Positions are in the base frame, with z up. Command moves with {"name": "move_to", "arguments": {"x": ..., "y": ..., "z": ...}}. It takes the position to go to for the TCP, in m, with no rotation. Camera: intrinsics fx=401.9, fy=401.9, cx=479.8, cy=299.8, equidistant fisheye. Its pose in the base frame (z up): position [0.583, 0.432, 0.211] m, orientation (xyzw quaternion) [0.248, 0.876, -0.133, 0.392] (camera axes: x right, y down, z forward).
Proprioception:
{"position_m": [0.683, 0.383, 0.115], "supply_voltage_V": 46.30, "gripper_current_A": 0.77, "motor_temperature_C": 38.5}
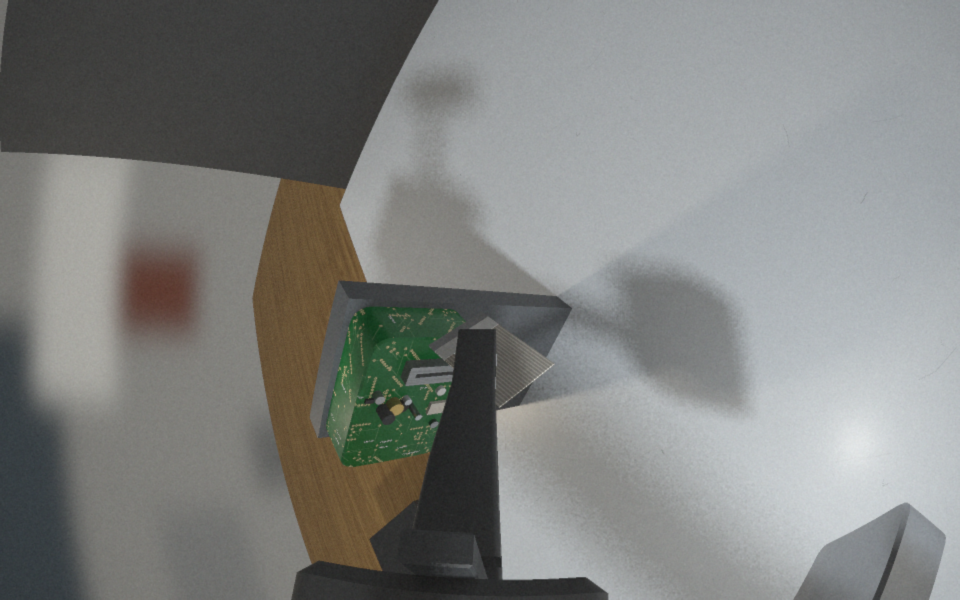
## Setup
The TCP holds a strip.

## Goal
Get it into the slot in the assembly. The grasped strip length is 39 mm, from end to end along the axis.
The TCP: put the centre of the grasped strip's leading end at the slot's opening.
{"name": "move_to", "arguments": {"x": 0.706, "y": 0.392, "z": 0.110}}
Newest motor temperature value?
38.5 C
